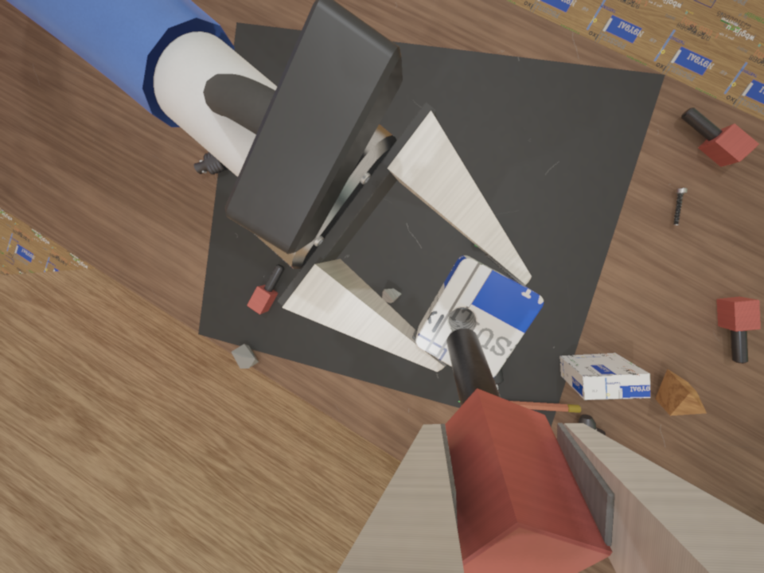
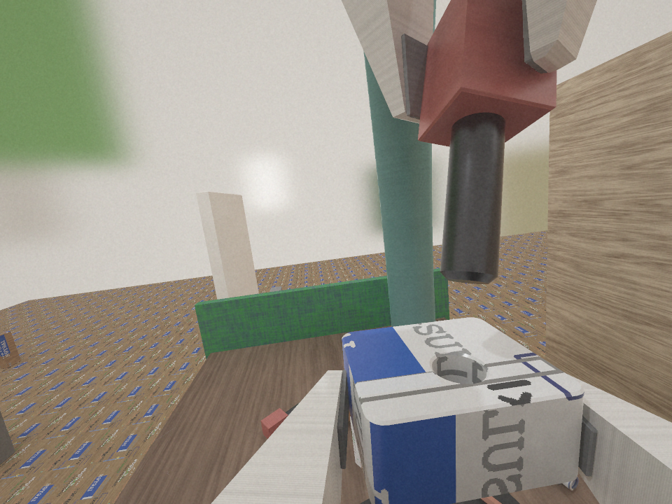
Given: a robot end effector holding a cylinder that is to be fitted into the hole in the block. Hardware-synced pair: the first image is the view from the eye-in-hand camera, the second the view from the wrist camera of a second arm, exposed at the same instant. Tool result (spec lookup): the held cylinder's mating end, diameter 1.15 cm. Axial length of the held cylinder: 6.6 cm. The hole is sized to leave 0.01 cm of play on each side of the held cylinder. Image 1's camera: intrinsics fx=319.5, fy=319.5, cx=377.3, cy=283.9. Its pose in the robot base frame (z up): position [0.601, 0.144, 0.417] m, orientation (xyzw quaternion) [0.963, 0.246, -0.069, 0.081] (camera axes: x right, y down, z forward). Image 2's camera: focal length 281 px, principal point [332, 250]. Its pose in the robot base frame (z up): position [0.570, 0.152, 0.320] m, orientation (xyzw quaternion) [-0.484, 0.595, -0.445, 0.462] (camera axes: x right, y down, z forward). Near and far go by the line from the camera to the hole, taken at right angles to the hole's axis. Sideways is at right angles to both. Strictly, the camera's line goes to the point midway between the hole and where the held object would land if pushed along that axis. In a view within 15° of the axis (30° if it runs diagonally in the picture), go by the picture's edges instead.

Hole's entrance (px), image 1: [462, 320]
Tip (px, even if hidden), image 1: [461, 338]
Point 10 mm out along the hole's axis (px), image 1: [464, 327]
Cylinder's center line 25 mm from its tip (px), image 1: [477, 391]
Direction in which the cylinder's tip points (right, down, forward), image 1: [0.04, -0.49, 0.87]
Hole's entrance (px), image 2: [458, 366]
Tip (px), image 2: [467, 281]
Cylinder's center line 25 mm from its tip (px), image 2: [474, 173]
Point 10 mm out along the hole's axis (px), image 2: [458, 326]
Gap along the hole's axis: 21 mm
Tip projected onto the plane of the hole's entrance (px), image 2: [467, 368]
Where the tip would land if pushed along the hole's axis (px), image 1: [458, 322]
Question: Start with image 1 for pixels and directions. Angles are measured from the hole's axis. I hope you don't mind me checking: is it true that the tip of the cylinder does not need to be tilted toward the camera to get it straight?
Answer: Yes
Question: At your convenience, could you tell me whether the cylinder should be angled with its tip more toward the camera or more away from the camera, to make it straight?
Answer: Away
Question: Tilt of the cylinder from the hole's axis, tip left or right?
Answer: Left
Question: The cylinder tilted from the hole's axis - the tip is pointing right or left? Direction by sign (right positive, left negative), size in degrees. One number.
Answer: -3
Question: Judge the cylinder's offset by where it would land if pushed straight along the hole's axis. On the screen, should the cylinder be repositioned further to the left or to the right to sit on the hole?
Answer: It should be repositioned further to the right.
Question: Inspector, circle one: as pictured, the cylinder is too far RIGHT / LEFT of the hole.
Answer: Left
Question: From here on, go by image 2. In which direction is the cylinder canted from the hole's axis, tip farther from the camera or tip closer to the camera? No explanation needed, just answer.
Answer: Closer
